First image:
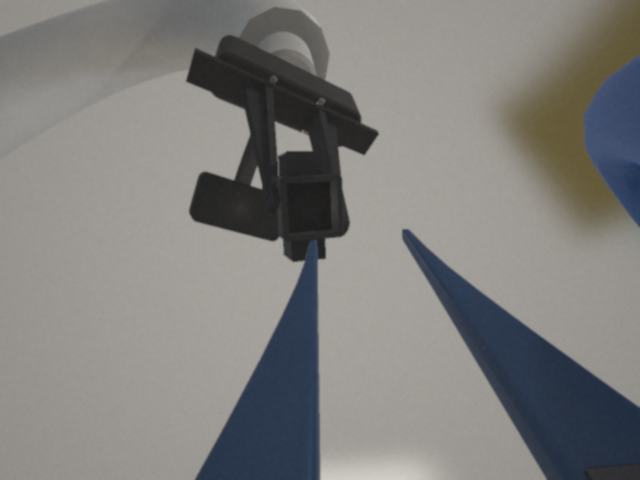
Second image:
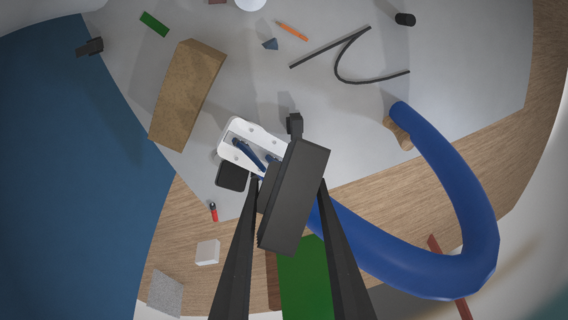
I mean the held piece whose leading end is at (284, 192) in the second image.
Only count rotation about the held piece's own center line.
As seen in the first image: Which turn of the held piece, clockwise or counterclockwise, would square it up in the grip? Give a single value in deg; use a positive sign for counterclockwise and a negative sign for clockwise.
-19.8
